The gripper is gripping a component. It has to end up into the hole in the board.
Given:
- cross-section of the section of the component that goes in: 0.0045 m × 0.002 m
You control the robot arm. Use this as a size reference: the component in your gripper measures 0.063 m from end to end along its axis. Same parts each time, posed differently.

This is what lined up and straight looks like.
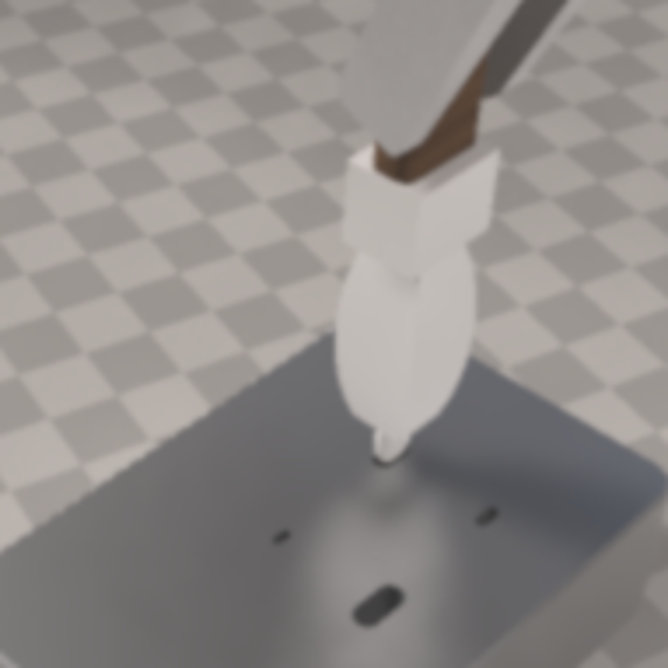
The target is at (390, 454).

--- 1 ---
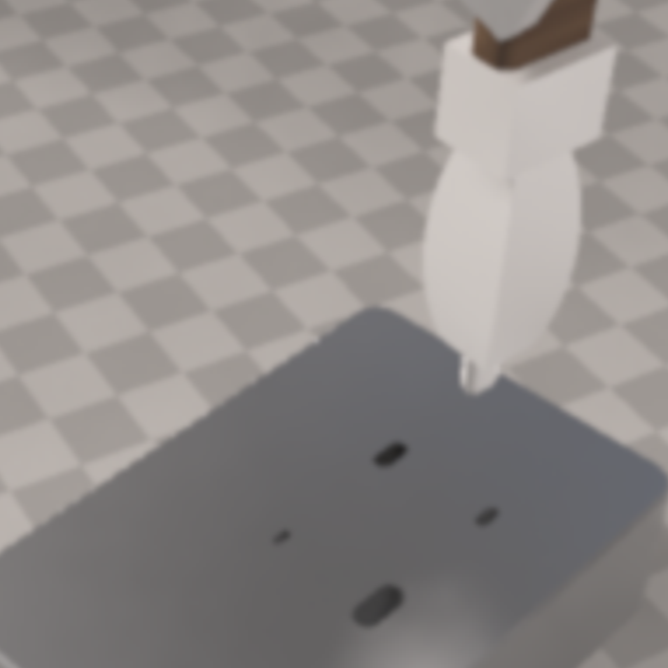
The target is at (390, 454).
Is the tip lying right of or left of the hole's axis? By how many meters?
0.008 m right

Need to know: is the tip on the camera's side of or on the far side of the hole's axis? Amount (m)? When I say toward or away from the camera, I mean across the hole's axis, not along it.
0.005 m to the camera's side

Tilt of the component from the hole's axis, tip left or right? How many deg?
0 deg
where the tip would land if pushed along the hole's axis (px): (461, 496)
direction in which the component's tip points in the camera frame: [-0.02, 0.75, 0.67]
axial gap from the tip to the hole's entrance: 0.016 m

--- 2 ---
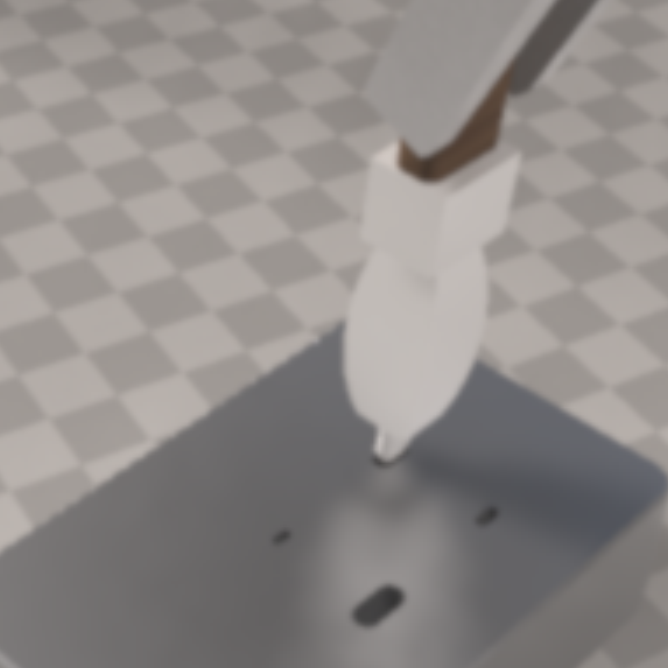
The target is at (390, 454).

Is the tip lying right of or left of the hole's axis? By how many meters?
0.000 m

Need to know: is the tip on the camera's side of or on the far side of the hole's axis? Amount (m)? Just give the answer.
0.000 m

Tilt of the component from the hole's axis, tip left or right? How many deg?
3 deg left
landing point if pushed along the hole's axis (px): (391, 454)
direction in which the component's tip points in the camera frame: [-0.08, 0.74, 0.66]
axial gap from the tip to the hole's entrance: 0.000 m

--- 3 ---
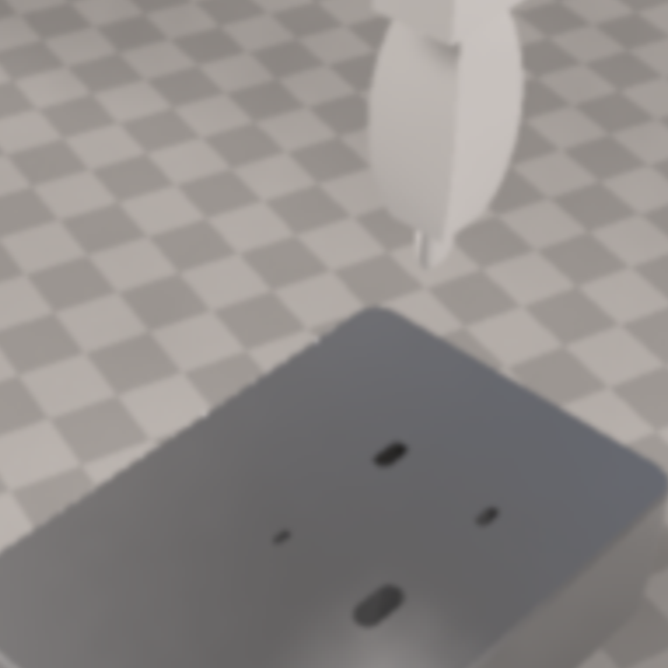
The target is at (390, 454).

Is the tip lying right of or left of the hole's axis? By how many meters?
0.002 m right

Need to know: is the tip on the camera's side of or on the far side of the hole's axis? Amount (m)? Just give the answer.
0.002 m to the far side

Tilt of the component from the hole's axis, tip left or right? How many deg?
2 deg right
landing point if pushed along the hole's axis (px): (410, 444)
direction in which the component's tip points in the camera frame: [0.01, 0.72, 0.70]
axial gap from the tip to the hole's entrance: 0.025 m

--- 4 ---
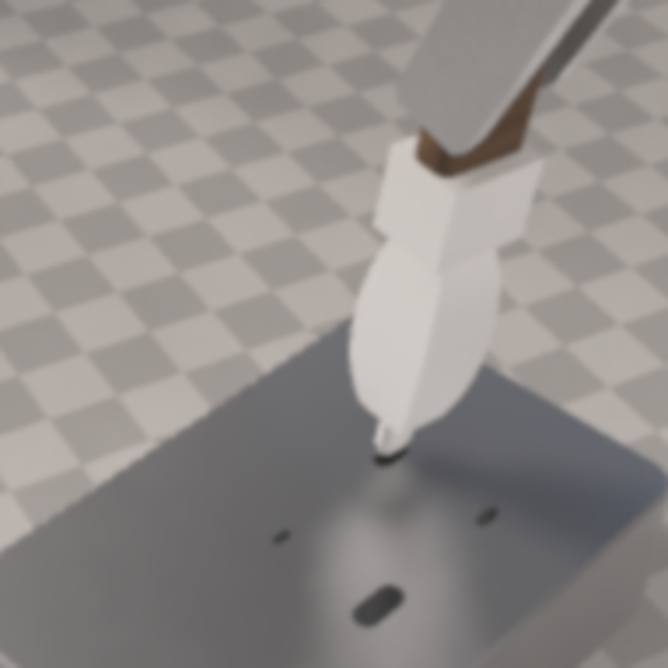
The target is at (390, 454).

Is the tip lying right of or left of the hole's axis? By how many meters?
0.000 m

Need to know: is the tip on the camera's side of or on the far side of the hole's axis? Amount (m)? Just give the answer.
0.000 m

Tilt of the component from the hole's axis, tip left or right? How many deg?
6 deg left
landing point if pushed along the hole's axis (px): (390, 454)
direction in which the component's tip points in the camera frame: [-0.13, 0.73, 0.67]
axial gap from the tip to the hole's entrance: 0.001 m

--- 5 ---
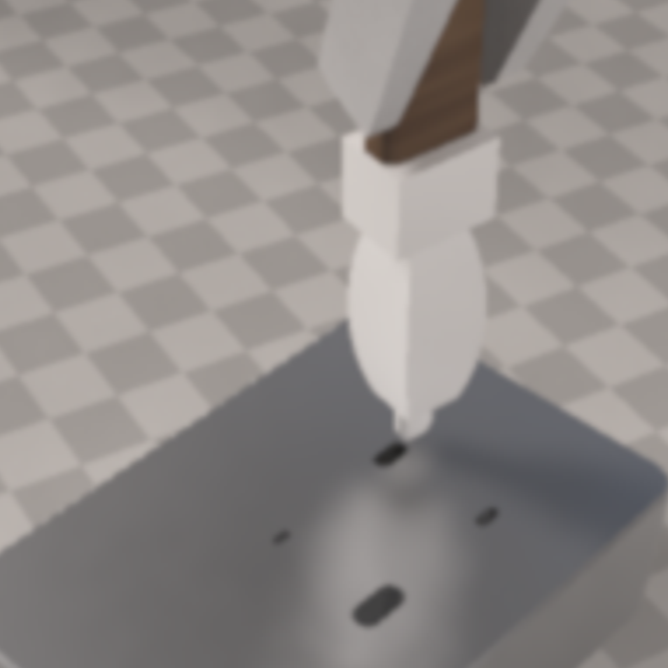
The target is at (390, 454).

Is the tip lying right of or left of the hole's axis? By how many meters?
0.002 m right

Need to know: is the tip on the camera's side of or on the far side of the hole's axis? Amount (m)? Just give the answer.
0.003 m to the far side

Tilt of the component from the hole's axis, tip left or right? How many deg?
4 deg right
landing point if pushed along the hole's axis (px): (412, 440)
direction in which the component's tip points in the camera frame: [0.05, 0.73, 0.68]
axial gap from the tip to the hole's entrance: 0.001 m

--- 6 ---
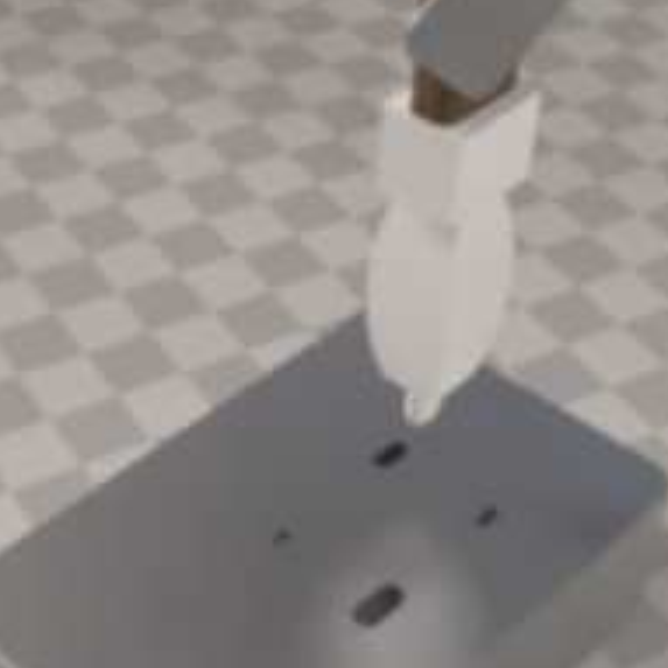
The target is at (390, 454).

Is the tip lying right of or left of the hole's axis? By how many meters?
0.003 m right

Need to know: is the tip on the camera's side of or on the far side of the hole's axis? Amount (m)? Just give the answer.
0.002 m to the camera's side

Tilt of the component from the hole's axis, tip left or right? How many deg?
0 deg
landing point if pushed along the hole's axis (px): (415, 472)
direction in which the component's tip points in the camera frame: [-0.02, 0.75, 0.67]
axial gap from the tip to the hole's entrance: 0.008 m

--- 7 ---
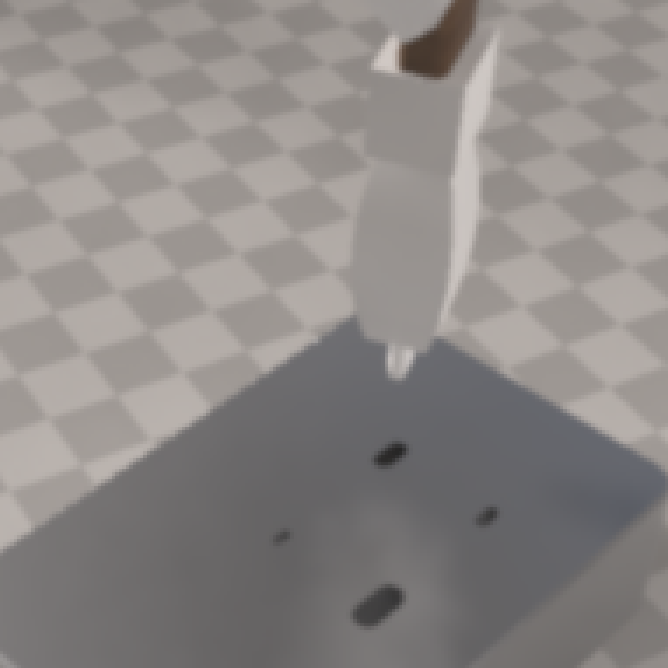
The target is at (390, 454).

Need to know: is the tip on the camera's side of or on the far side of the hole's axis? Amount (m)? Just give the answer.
0.002 m to the far side

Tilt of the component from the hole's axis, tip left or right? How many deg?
0 deg
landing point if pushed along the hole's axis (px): (392, 440)
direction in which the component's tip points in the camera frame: [-0.02, 0.75, 0.67]
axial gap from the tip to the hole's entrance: 0.010 m
